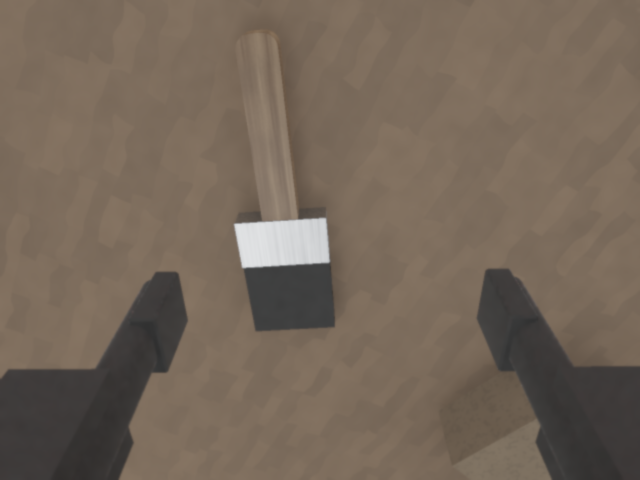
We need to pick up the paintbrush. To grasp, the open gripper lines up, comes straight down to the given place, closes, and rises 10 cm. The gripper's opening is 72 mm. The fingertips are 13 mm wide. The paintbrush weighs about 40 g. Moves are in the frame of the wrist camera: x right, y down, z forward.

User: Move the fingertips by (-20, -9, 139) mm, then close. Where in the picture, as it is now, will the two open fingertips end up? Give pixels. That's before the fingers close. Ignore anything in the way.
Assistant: (220, 248) and (355, 247)

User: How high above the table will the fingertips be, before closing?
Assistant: 7 mm

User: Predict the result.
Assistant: It's held firmly, and lifts cleanly.
